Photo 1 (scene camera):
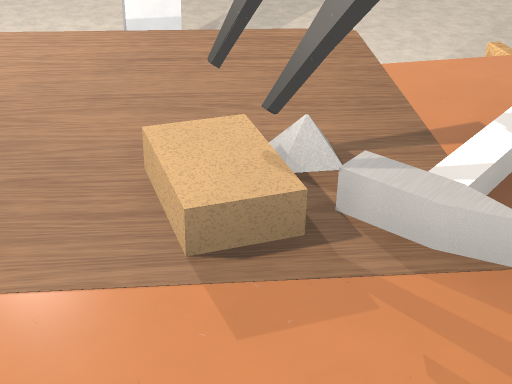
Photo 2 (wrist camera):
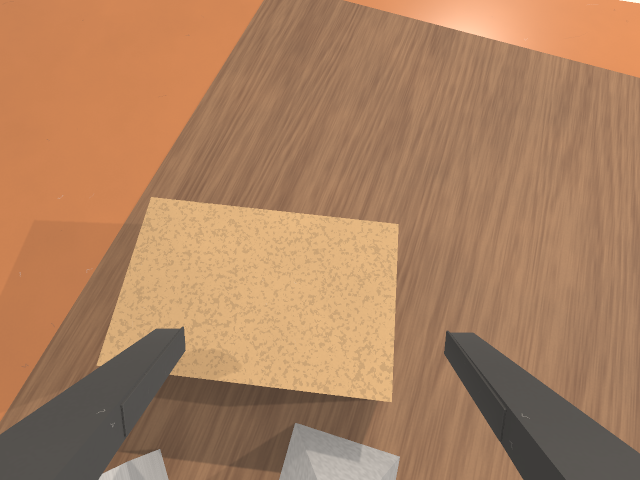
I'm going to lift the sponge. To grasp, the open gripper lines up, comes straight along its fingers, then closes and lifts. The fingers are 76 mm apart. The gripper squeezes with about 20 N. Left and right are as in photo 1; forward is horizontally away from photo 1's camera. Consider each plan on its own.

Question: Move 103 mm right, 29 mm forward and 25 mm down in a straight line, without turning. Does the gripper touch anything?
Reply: No.

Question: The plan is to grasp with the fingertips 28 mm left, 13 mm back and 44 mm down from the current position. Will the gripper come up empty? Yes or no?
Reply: Yes
